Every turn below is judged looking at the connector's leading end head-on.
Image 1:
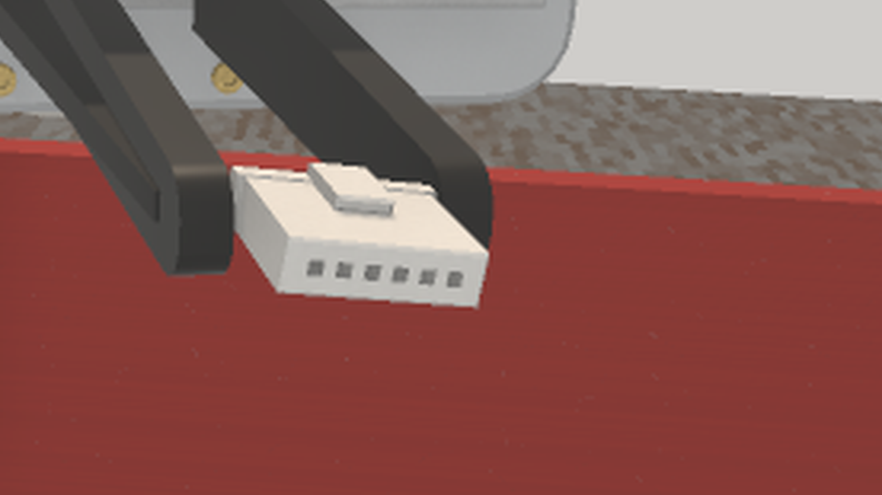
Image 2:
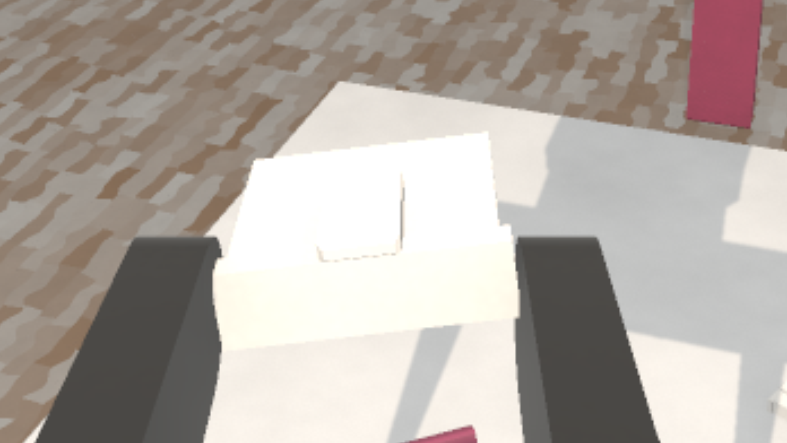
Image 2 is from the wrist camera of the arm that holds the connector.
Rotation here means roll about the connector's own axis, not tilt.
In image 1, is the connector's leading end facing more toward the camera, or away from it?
Toward
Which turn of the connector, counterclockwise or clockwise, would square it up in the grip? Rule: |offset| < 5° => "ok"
Counterclockwise
